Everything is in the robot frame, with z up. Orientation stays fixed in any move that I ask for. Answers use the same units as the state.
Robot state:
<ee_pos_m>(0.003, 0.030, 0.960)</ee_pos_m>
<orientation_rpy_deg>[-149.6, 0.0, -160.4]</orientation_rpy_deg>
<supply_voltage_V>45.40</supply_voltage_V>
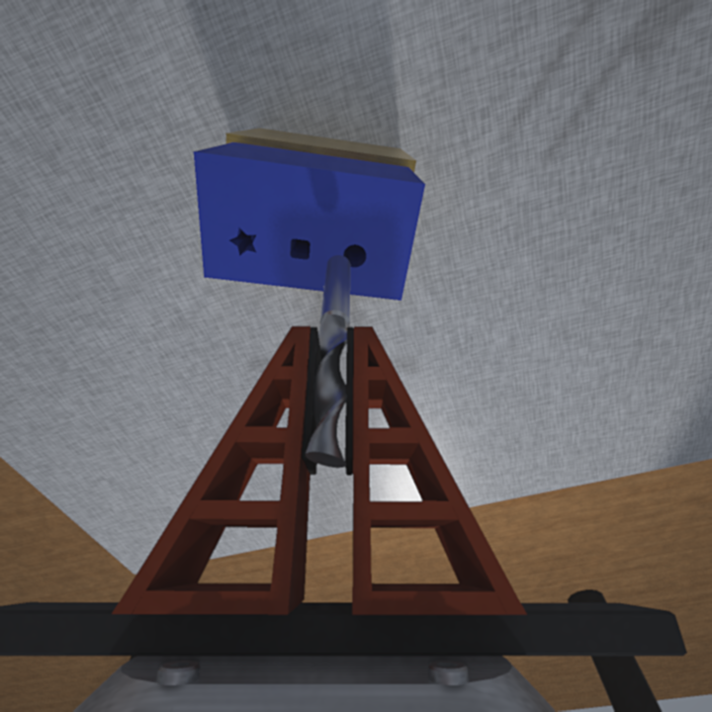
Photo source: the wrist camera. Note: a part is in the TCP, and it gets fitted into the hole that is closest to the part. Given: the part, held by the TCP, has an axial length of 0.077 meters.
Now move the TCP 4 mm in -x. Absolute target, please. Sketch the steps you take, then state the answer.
Now at (0.003, 0.030, 0.960)
Move by (-0.004, 0.000, 0.000)
x: 0.003 - 0.004 = -0.001
y: 0.030 + 0.000 = 0.030
z: 0.960 + 0.000 = 0.960
Final answer: (-0.001, 0.030, 0.960)
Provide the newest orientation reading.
[-149.6, 0.0, -160.4]
